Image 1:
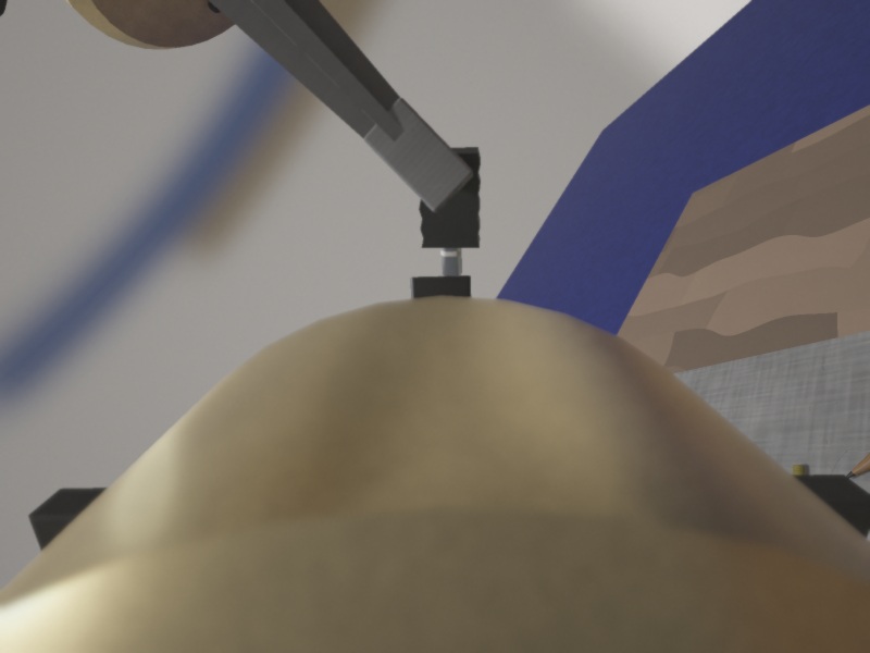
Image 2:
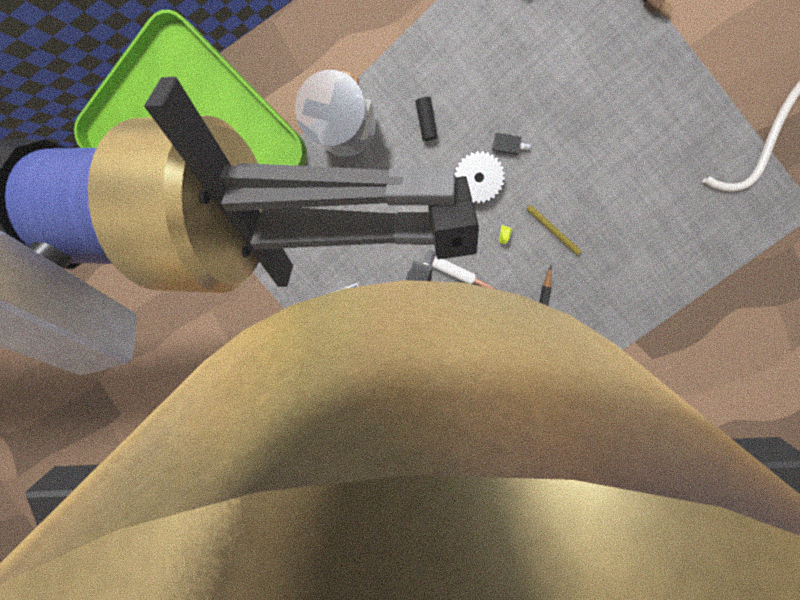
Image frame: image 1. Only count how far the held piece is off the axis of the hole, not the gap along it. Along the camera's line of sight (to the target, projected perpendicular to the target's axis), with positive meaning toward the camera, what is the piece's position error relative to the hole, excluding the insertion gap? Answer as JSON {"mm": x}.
{"mm": 9.2}
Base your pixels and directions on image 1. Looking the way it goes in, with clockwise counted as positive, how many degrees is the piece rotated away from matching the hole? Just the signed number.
+5
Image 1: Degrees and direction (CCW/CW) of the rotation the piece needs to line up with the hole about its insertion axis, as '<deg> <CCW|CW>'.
5 CCW
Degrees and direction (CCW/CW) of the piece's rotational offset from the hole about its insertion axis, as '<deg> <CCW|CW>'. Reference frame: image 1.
5 CW
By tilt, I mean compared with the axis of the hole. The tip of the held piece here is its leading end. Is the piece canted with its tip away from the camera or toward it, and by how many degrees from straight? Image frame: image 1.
Tip away from the camera, 27°
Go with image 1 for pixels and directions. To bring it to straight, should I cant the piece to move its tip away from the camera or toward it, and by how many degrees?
Tip toward the camera, 27°
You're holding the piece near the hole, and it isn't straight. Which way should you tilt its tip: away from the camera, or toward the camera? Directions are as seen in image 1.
toward
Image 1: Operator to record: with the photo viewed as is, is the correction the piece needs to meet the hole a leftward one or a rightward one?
Leftward
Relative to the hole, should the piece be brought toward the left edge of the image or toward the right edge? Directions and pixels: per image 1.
It should be brought toward the left edge.
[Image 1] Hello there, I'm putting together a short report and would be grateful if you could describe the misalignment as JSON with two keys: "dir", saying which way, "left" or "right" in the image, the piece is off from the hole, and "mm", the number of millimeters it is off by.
{"dir": "right", "mm": 3.4}
